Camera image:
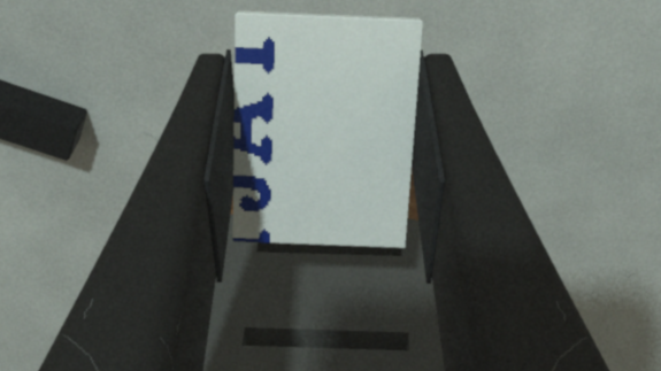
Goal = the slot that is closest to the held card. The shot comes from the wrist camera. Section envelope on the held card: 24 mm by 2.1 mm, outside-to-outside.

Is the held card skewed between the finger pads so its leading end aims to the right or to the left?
Left

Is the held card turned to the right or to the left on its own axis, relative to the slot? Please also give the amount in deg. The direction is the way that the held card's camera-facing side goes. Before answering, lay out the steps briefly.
Across its leading end, its midline runs from [233, 239] to [404, 245]
Matched to the slot, that would run from [233, 237] to [404, 246]
So it's rolled about 2° to the right
=> 2° right

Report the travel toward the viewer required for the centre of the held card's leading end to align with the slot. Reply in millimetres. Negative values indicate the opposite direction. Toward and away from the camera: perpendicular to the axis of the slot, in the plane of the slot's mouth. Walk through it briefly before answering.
Leading end at [318, 242], slot at [325, 338]
Gap along the axis ≈ 19.8 mm
Pushed straight in, it lands at [318, 340]
Its miss has a component of 2.0 px toward the viewer
Scale that way ≈ 4.91 px/mm
Offset = 2.0 / 4.91 = 0.4 mm
=> -0.4

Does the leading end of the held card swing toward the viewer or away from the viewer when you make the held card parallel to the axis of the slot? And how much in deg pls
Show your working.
If it were straight, the held card would be seen about 50° from end-on
It's seen about 65° from end-on
Its tail end leans 65 - 50 = 15° away from the viewer, so its leading end points toward the viewer
=> 15° away

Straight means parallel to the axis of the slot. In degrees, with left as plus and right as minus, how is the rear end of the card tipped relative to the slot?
-2°

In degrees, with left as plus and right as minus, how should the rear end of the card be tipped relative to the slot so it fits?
+2°

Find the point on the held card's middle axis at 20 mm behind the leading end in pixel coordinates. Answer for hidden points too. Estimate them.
[325, 105]

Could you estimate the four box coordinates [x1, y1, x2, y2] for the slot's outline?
[241, 327, 409, 350]

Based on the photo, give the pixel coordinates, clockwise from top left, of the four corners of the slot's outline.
[244, 327], [408, 332], [409, 350], [241, 345]

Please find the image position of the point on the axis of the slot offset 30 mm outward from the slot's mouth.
[327, 181]

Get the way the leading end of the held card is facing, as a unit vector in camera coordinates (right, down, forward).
[-0.04, 0.96, 0.29]

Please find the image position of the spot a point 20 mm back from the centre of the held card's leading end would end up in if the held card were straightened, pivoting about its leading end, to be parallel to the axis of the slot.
[319, 121]
